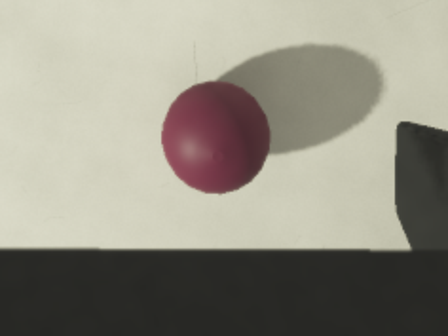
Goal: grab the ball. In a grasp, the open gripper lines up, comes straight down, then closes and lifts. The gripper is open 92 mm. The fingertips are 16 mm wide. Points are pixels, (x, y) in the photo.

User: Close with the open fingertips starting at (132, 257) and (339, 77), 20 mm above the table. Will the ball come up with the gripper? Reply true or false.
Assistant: true
